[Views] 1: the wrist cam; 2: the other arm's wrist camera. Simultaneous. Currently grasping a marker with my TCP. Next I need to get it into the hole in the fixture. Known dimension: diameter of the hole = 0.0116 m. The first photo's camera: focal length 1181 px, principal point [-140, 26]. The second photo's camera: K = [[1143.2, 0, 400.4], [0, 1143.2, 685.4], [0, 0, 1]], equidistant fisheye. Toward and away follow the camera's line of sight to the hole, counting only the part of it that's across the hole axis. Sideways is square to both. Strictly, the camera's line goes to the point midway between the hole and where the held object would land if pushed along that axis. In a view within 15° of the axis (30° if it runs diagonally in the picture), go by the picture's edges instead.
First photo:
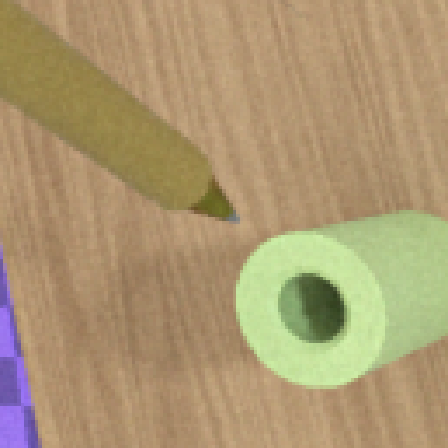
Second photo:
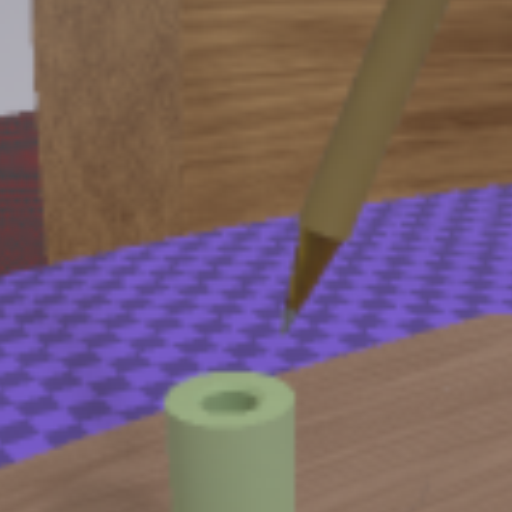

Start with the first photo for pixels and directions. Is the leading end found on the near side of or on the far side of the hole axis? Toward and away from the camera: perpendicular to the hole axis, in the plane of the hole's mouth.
Far side
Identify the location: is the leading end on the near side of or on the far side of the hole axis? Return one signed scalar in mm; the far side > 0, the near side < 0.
3.8
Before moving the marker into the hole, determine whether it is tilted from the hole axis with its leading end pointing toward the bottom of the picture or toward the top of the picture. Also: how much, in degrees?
20° down
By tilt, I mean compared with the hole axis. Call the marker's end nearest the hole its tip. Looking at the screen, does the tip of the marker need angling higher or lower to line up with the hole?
Higher
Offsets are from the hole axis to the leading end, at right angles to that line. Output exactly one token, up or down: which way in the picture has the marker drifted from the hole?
up
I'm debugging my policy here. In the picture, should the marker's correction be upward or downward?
Downward
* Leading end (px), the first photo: [237, 220]
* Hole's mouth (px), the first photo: [308, 309]
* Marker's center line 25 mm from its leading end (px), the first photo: [171, 171]
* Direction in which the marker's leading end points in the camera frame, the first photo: [0.62, 0.41, 0.67]
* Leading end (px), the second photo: [282, 334]
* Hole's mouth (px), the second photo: [229, 397]
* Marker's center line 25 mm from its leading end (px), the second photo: [327, 220]
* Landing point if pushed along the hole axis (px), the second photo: [282, 368]
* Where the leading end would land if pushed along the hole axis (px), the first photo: [256, 216]
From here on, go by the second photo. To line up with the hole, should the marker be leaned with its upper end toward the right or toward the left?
Its upper end should be leaned toward the left.
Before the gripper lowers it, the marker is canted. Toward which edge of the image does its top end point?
Right
